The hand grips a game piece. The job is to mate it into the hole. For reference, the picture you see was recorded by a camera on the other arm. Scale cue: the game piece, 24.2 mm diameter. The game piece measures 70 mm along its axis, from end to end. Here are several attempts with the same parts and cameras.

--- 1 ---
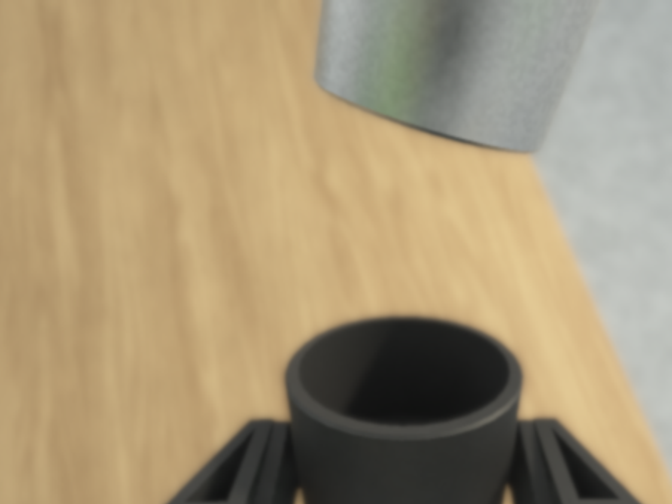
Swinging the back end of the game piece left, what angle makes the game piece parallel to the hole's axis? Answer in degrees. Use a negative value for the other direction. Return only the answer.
14.1
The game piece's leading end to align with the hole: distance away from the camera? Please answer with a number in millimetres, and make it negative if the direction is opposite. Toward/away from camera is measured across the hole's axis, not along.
2
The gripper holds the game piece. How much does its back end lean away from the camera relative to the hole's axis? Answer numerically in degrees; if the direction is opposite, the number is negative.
-5.9
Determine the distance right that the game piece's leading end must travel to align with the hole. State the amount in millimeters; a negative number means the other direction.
-3
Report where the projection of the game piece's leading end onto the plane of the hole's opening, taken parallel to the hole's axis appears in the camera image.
(423, 367)

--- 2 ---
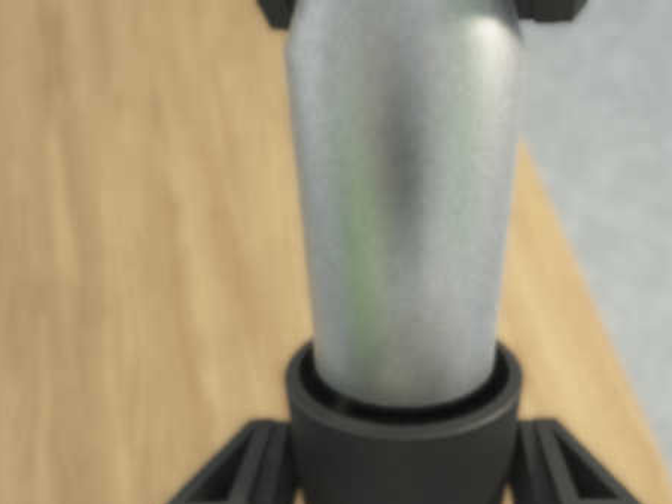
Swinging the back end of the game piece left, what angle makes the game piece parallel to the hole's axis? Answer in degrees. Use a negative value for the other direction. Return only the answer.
0.0
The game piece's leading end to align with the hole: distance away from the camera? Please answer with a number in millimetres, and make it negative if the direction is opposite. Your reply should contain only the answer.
0
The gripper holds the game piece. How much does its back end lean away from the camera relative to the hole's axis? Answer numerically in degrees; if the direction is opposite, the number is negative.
0.0
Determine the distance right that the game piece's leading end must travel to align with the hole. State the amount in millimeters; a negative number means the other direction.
0
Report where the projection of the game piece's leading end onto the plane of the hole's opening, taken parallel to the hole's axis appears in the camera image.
(404, 361)

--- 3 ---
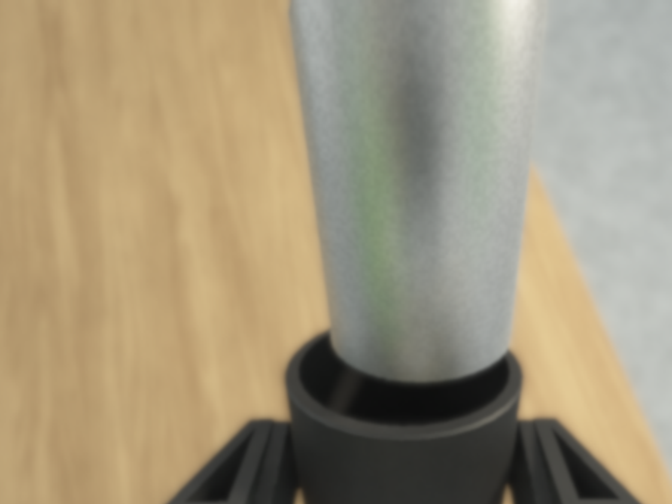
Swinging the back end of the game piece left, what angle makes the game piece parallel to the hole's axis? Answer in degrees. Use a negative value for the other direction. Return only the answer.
-1.9
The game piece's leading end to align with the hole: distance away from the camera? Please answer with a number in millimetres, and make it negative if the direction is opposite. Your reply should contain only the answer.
-1
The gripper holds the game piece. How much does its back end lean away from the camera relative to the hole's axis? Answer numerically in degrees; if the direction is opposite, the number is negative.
-3.0
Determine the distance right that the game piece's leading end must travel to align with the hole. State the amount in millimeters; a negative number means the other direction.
-2
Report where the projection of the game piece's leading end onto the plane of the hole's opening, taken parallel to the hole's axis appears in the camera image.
(420, 358)

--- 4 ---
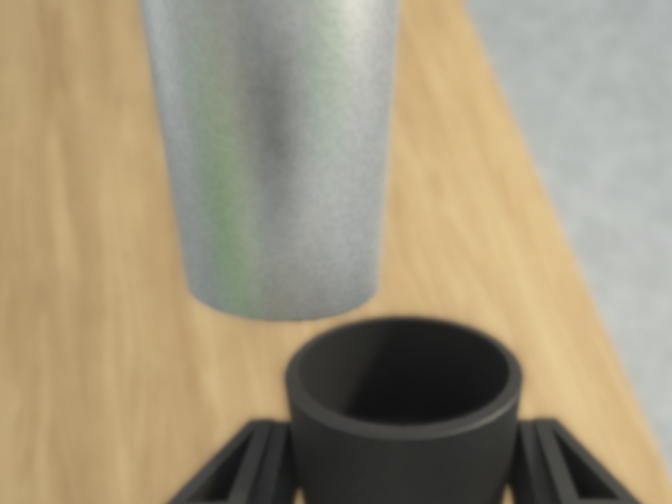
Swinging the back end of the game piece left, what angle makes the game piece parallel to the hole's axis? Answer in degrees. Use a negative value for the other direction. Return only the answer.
4.7
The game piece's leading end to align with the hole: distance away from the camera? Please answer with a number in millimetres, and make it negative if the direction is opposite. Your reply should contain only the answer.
-4
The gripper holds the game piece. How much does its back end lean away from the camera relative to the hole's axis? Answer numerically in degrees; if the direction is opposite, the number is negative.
-2.3
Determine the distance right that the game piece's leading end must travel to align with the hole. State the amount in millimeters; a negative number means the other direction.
15
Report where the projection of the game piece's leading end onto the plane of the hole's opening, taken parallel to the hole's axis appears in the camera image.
(296, 353)

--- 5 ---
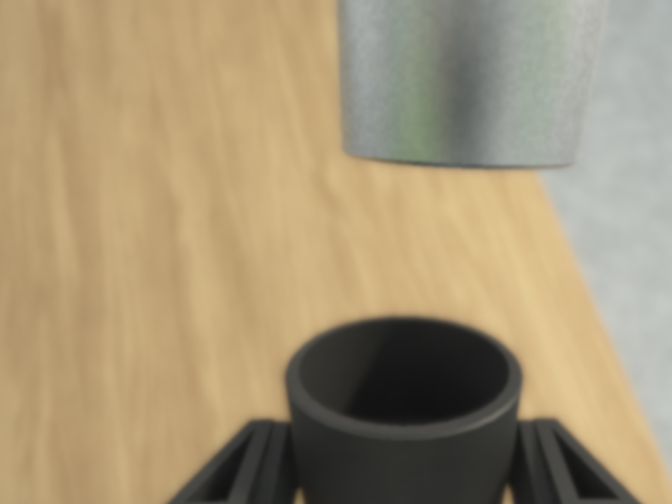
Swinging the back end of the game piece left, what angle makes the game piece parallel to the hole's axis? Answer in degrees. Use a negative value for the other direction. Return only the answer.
1.2
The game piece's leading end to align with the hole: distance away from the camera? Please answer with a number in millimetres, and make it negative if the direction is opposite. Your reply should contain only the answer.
3
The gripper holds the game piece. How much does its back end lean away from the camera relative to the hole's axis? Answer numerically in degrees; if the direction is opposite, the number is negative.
1.6
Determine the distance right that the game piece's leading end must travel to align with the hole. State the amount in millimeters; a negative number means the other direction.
-6
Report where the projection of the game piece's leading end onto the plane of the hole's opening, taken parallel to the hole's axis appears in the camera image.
(445, 373)
